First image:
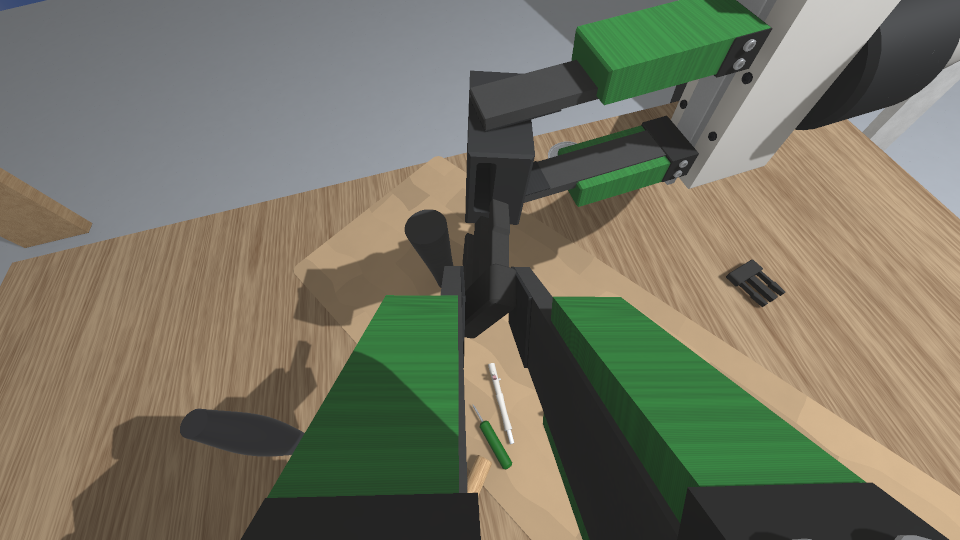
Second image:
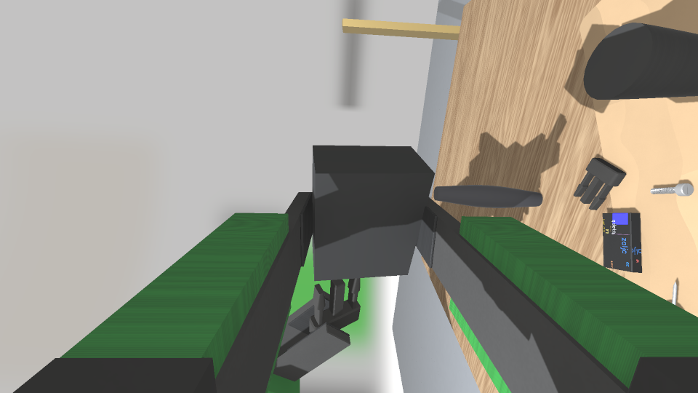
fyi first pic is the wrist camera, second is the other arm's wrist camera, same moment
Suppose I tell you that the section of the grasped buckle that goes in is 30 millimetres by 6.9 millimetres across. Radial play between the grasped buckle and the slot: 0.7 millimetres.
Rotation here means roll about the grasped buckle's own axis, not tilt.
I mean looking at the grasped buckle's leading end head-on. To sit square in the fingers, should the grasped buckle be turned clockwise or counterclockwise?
Clockwise
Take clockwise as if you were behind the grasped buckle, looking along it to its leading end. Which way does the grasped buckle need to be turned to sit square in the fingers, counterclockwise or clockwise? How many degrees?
Counterclockwise, 22°
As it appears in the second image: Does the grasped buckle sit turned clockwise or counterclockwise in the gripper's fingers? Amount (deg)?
Counterclockwise, 22°
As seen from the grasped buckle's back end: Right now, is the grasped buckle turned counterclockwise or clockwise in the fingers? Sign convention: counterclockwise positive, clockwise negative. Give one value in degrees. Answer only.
-22
